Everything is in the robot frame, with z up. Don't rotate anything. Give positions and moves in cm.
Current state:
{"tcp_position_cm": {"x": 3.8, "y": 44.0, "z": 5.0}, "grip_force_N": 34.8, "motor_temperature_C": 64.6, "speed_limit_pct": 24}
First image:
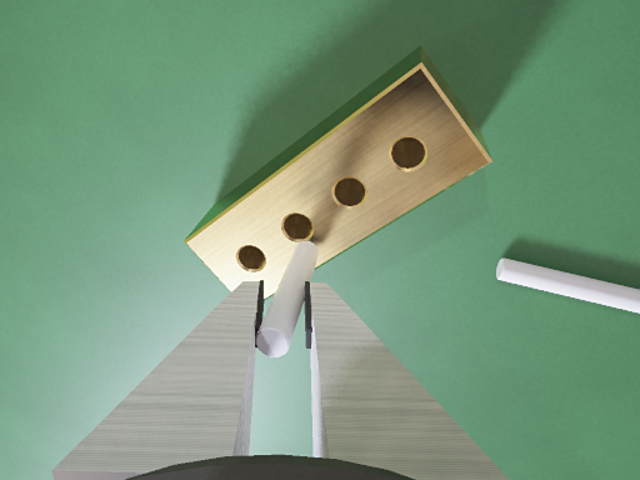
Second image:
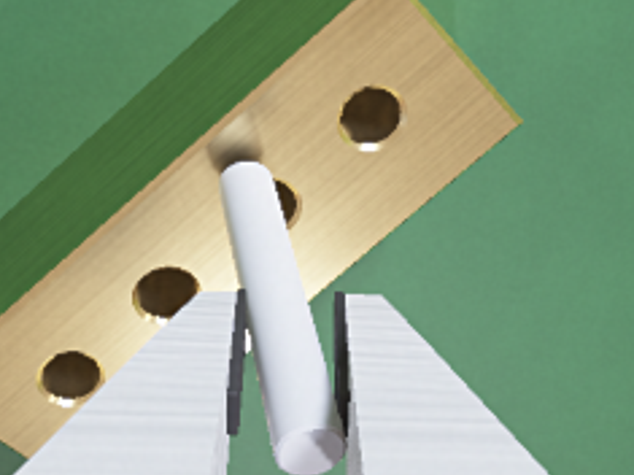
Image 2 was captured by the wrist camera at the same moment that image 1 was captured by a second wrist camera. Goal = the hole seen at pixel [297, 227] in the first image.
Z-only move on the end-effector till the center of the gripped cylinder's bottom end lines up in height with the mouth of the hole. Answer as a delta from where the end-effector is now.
{"x": 0.0, "y": 0.0, "z": -0.3}
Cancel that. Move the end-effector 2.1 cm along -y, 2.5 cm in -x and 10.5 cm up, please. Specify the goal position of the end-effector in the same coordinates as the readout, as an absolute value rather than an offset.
{"x": 1.3, "y": 41.9, "z": 15.5}
